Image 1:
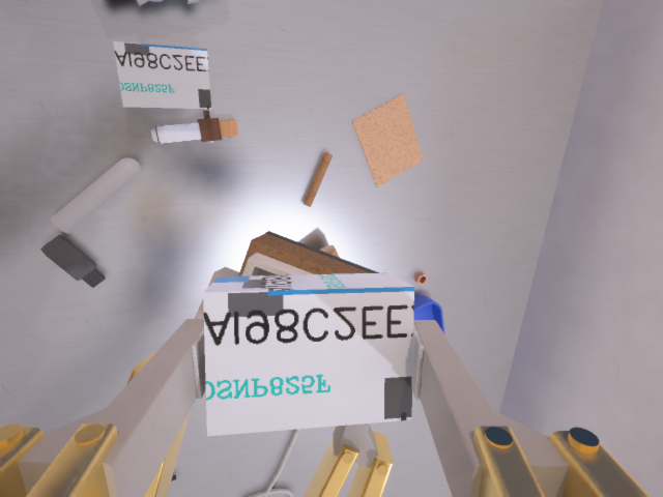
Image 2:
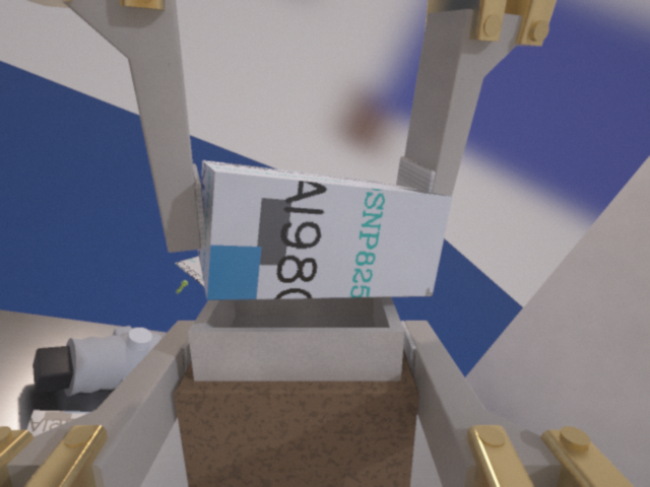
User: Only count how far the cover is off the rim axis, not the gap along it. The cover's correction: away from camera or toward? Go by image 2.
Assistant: Toward the camera.
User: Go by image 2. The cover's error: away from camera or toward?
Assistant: Away from the camera.
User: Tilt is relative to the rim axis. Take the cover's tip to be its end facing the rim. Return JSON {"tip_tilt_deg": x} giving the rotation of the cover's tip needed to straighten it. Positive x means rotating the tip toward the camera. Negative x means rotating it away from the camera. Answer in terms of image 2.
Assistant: {"tip_tilt_deg": -5}
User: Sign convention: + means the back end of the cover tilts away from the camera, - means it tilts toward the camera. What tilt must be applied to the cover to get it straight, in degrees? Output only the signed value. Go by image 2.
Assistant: -5
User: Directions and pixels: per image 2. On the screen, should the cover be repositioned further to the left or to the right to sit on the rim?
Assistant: It should be repositioned further to the left.
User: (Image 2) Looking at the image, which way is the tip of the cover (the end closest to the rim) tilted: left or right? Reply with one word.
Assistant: left
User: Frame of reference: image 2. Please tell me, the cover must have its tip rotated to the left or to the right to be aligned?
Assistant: To the right.
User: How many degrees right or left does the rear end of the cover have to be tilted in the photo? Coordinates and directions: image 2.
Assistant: 8° left.
